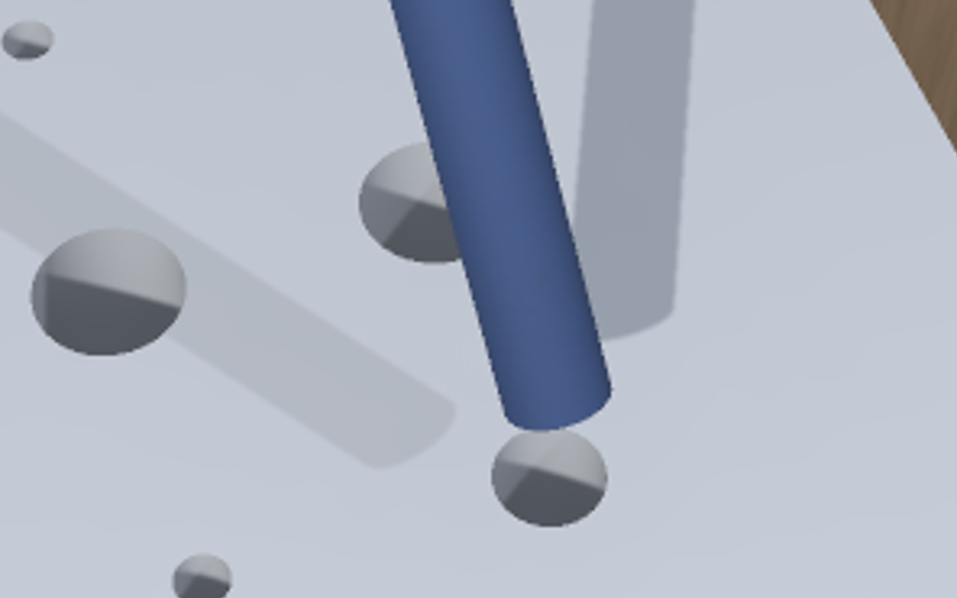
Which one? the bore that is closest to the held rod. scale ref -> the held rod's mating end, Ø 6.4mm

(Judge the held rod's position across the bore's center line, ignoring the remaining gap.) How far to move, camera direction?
0.7 mm away from the camera.
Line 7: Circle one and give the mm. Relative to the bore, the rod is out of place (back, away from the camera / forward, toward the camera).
Forward, toward the camera, 0.7 mm
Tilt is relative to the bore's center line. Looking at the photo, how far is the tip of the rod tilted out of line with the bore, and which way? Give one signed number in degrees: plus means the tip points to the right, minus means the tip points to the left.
16°
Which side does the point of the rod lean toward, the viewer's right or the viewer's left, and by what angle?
The viewer's right, 16°
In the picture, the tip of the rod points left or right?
right
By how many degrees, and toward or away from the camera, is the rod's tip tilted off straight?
25 degrees, toward the camera.
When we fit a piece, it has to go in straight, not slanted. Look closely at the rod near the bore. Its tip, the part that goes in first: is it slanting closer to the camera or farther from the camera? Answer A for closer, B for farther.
A
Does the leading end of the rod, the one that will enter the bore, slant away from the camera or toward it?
toward
